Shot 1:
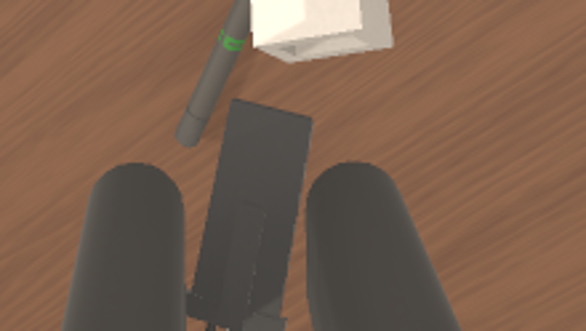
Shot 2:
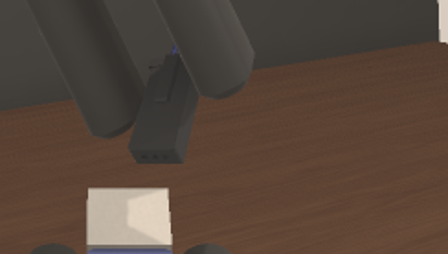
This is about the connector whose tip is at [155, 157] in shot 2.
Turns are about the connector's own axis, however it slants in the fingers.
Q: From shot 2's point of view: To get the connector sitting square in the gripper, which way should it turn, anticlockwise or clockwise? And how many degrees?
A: Anticlockwise, 7°

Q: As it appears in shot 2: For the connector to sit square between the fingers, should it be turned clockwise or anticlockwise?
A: Anticlockwise

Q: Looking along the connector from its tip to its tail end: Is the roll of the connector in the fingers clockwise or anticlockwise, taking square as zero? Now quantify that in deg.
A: Clockwise, 7°

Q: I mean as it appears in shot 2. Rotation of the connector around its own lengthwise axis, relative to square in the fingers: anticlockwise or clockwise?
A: Clockwise

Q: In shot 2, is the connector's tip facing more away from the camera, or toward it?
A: Toward
